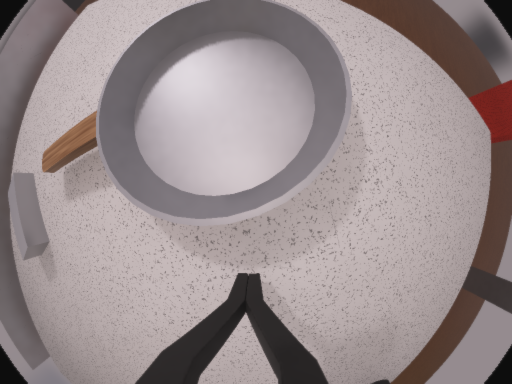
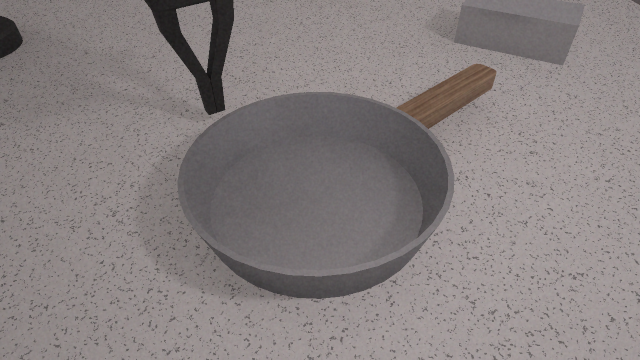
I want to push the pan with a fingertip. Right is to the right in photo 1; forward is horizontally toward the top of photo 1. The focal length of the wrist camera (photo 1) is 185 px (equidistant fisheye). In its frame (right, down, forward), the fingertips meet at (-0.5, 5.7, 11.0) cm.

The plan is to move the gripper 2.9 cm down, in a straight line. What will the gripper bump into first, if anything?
The table
